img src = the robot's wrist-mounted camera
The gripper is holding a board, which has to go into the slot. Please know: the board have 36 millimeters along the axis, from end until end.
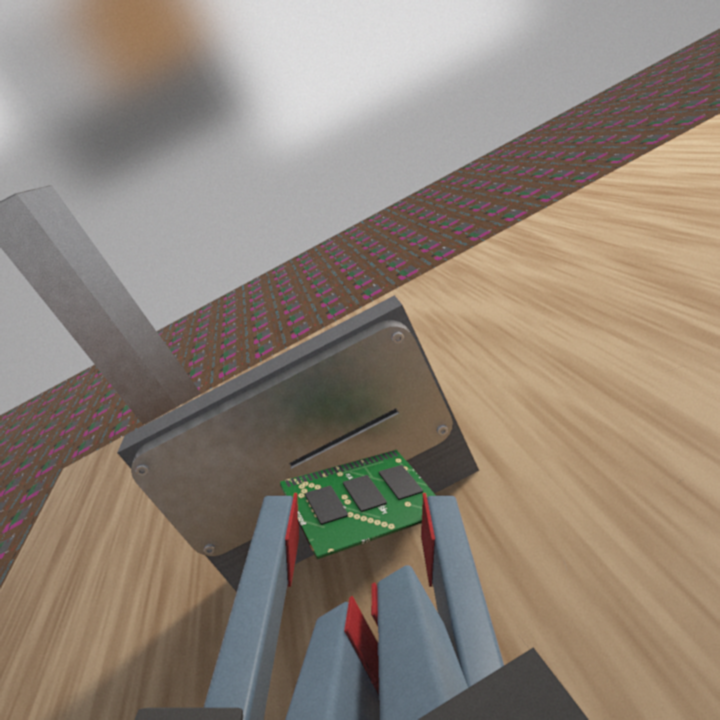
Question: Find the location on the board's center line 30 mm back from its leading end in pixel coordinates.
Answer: (377, 521)
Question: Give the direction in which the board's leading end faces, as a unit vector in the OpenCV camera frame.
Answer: [-0.43, -0.44, 0.79]
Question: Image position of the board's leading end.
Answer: (340, 466)
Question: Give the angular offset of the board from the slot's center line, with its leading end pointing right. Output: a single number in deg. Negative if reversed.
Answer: -14
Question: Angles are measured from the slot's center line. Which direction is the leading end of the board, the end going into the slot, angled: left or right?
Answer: left
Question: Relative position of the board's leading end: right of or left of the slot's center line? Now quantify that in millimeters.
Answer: left, 3.7 mm
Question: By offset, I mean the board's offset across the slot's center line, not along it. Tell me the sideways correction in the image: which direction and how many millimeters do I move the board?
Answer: Right, 3.7 mm
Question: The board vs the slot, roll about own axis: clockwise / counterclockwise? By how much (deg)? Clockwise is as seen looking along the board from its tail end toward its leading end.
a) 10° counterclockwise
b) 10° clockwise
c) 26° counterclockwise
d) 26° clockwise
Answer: d
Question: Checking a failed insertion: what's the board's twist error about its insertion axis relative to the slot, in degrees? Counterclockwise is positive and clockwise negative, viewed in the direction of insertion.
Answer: -26°
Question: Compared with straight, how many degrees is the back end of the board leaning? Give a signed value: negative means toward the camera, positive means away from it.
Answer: +8°
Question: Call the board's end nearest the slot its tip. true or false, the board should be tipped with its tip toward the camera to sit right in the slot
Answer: false
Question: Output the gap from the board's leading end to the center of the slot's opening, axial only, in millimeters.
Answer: 14.1 mm
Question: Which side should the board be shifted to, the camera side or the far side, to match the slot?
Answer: The camera side, 2.2 mm.
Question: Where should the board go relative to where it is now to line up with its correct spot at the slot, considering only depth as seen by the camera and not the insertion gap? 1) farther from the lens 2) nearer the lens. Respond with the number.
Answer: 2
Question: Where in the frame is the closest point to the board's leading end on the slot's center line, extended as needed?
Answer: (349, 458)
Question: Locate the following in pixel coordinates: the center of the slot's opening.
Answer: (343, 438)
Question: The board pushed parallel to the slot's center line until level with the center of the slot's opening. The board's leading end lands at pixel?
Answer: (335, 445)
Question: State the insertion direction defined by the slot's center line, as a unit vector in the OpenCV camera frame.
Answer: [-0.18, -0.39, 0.90]
